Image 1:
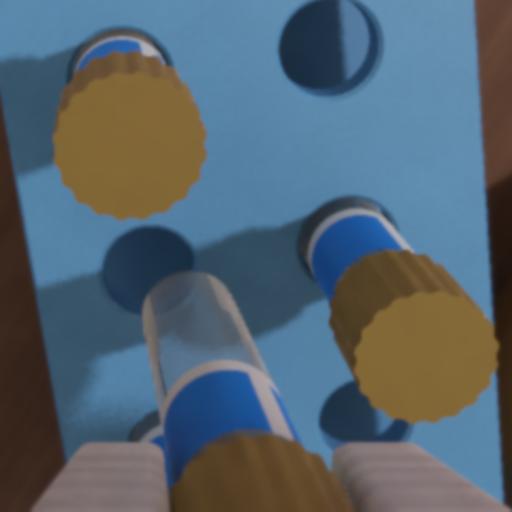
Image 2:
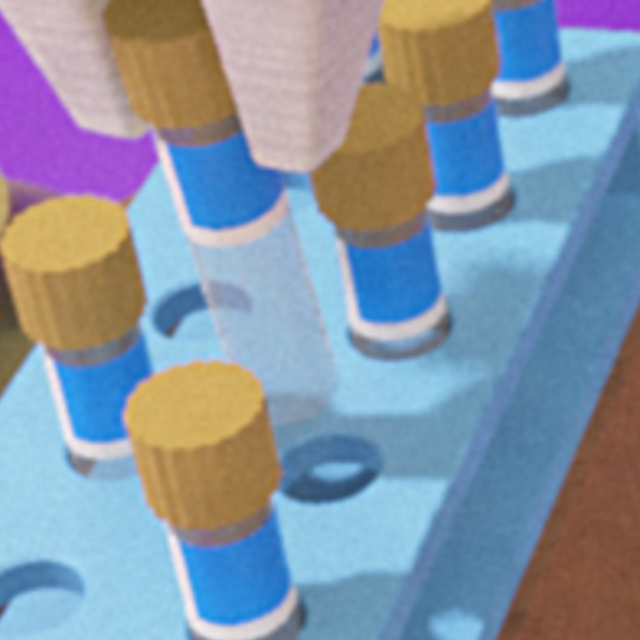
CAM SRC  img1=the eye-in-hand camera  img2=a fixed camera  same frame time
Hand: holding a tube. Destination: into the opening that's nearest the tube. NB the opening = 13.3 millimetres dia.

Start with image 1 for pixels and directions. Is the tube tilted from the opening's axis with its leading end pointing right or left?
left

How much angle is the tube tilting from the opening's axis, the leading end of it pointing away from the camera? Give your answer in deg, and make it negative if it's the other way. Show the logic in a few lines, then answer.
Leading end at (188, 314)
30 mm back along its center line: (223, 422)
If it were straight, that would be at (216, 443)
The difference has a component of 18.6 px closer to the camera
At about 8.84 px/mm, that's 18.6 / 8.84 = 2.1 mm
Its tail end leans asin(2.1 / 30) = 4° that way, so its leading end points farther from the camera
Final answer: 4

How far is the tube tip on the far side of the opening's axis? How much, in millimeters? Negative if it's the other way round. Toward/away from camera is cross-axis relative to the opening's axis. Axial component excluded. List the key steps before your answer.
Image 1: leading end at (188, 314), opening at (149, 273)
Image 2: leading end at (290, 393), opening at (327, 466)
Let g be the gap along the axis, d the offset away from image 1's camera, and s the offset to the right in image 1
s ≈ 4.1 mm
In image 1 it looks 5.9 mm out along the axis: 0.39 g + 0.92 d - 0.03 s = 5.9
In image 2 it looks 9.6 mm out along the axis: 0.77 g + 0.57 d + 0.28 s = 9.6
Solving: g = 8.9 mm, d = 2.8 mm
Final answer: 2.8
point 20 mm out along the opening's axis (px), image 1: (159, 339)
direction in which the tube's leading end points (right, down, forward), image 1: [-0.05, -0.17, 0.99]
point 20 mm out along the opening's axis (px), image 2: (301, 338)
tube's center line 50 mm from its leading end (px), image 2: (191, 66)
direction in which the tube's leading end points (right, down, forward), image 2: [0.14, 0.75, 0.64]
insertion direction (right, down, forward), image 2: [0.09, 0.79, 0.60]
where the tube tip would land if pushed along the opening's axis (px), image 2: (302, 449)
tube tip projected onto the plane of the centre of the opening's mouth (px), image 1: (182, 285)

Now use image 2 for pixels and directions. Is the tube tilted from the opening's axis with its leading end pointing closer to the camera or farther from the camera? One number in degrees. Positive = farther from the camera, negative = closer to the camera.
3

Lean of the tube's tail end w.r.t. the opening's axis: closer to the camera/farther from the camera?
closer
